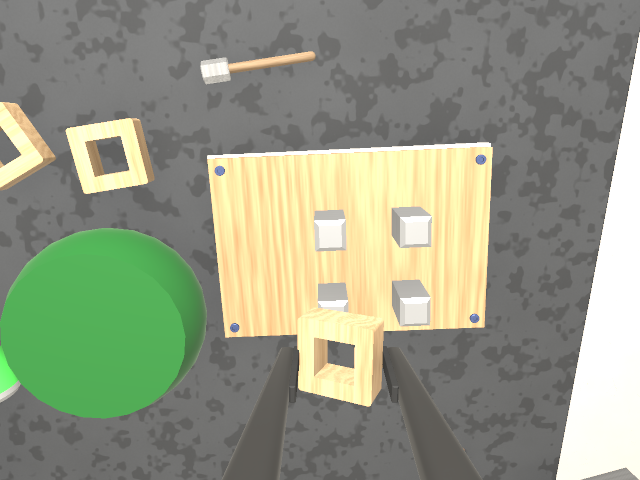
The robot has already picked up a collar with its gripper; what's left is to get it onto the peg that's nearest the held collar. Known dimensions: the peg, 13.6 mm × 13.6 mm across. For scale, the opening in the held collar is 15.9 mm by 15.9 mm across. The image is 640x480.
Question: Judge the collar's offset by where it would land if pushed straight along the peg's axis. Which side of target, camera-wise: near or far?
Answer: Far.
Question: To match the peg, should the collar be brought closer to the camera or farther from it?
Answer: Closer
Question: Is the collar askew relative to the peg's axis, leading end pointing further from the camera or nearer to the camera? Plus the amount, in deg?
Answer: Further, 4.1°
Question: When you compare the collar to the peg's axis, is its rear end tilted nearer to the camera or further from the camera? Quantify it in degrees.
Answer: Nearer, 4.1°
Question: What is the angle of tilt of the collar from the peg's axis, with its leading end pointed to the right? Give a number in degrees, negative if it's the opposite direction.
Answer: 23.9
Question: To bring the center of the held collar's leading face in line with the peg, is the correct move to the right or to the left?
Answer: Left
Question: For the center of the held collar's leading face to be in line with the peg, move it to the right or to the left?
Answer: Left
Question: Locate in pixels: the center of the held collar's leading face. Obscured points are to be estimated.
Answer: [346, 348]
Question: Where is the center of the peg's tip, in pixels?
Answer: [333, 316]
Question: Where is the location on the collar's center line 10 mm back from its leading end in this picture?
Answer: [336, 358]
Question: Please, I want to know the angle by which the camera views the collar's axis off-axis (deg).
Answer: 31.8°
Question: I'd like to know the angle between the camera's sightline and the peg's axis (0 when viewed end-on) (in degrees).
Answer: 22.8°
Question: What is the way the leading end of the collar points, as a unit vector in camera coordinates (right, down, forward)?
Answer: [0.41, -0.20, 0.89]
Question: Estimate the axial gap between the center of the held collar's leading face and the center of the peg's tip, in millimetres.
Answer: 28.4 mm
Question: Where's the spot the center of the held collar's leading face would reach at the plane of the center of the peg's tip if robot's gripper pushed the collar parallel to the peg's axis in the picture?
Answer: [343, 319]
